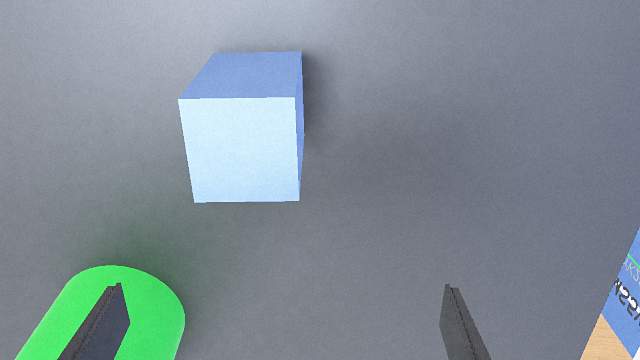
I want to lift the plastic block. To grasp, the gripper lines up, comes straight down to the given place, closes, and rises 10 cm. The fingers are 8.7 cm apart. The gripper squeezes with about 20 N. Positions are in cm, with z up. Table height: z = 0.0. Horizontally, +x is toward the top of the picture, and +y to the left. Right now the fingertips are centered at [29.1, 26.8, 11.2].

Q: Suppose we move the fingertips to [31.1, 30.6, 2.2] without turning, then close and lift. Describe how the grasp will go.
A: It's held firmly, and lifts cleanly.

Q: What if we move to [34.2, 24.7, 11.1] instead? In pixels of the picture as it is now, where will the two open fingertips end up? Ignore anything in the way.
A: [181, 130] and [562, 132]
